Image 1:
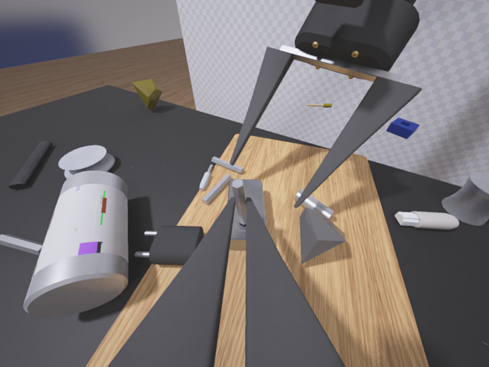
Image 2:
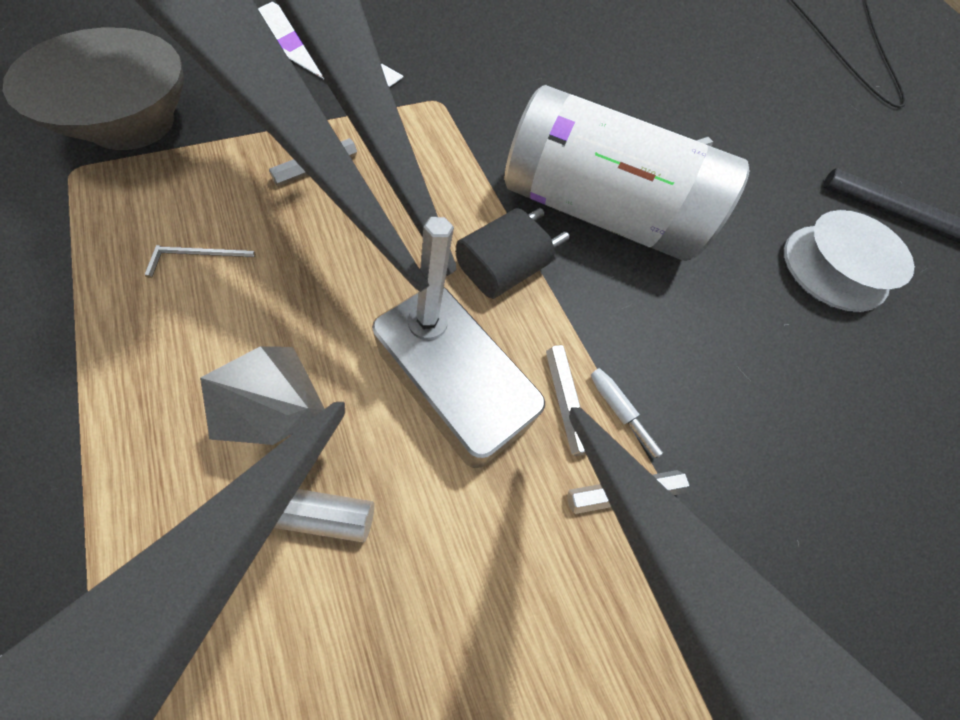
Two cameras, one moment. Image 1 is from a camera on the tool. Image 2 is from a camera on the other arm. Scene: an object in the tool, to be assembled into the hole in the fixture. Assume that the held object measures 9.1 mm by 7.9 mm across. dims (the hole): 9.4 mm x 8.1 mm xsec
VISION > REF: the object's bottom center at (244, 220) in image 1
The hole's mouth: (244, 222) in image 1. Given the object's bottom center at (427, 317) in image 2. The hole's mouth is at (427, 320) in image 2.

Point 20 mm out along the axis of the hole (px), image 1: (244, 208)
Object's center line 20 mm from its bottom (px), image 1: (241, 207)
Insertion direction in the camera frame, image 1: [-0.02, 0.71, 0.71]
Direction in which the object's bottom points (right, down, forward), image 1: [0.08, 0.71, 0.70]
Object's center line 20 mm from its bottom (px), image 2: (431, 285)
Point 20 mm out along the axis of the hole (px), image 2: (427, 291)
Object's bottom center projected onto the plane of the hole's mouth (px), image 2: (427, 320)
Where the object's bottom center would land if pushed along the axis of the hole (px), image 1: (244, 222)
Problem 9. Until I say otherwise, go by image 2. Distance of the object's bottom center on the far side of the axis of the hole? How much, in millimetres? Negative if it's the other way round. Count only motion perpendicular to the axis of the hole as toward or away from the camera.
0.0
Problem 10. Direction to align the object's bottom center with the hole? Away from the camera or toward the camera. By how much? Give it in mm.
0.0 mm
